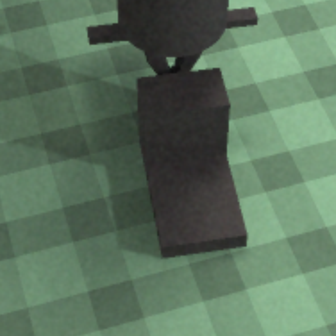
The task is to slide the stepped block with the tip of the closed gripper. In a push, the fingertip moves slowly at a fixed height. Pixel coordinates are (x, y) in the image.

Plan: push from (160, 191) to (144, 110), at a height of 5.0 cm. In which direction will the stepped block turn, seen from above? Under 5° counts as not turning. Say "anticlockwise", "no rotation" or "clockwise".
clockwise
